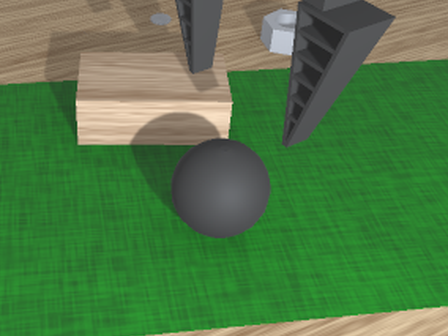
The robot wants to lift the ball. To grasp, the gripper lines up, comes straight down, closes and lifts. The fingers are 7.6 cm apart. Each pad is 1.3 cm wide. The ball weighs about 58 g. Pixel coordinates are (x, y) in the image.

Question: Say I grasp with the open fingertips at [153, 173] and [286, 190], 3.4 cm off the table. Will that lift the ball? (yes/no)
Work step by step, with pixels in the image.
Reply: Way in: clear.
The fingers overlap it by 2.3 cm from their tips.
Width at the pads: 5.5 cm
Once gripped, the pads press on it about 10° from head-on.
Weight: about 58 g
Center of mass: [220, 188], 0.2 cm horizontally from the middle of where it's gripped
The pads can hold that.
Answer: yes
